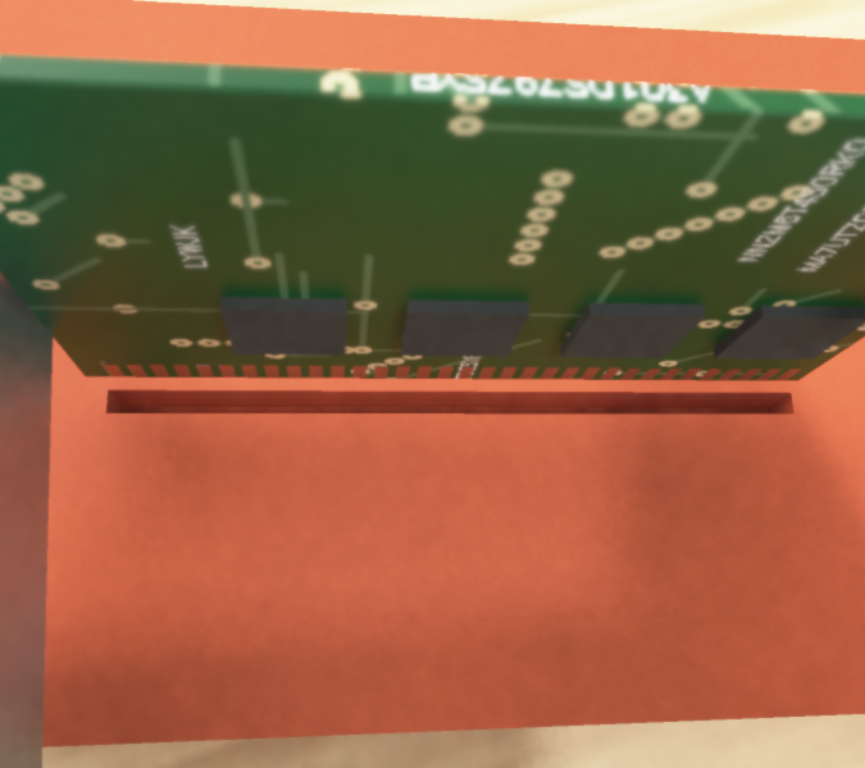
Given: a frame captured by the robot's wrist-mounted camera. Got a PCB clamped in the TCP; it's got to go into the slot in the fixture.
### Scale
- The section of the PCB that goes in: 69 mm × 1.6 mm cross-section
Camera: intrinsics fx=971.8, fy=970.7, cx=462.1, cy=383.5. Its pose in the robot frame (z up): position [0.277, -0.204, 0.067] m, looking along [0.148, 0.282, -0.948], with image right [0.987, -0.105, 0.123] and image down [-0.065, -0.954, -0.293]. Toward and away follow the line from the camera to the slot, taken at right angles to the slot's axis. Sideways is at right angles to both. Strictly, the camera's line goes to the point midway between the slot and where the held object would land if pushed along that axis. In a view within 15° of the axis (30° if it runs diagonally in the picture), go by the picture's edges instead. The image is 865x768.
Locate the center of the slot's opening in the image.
(465, 402)
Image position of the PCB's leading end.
(457, 371)
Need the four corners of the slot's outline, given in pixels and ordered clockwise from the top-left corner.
(114, 389), (785, 392), (788, 414), (112, 413)
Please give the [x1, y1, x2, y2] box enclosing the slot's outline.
[112, 389, 788, 414]
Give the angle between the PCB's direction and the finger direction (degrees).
86 degrees
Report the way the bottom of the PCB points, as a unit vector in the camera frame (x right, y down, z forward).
[-0.12, 0.29, 0.95]
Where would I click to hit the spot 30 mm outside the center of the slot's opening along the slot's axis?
(517, 287)
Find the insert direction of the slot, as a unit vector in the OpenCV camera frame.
[-0.12, 0.29, 0.95]
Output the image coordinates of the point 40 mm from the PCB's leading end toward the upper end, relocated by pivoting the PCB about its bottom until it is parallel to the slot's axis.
(539, 160)
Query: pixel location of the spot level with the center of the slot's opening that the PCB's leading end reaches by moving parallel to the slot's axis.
(452, 386)
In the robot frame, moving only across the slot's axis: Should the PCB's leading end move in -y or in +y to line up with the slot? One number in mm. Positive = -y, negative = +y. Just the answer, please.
1.8
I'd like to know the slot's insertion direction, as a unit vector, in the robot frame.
[0.00, 0.00, -1.00]
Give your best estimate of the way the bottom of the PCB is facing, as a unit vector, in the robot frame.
[0.00, 0.00, -1.00]
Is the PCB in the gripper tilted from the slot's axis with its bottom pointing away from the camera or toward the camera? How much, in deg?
0 degrees
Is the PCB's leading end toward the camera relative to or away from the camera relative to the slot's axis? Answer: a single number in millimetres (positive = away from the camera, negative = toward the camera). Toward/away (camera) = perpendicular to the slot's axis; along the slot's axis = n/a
1.1
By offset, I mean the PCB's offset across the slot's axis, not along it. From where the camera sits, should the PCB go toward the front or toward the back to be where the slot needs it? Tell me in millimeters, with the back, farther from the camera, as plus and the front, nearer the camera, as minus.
-1.1 mm
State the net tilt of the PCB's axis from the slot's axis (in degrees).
0 degrees
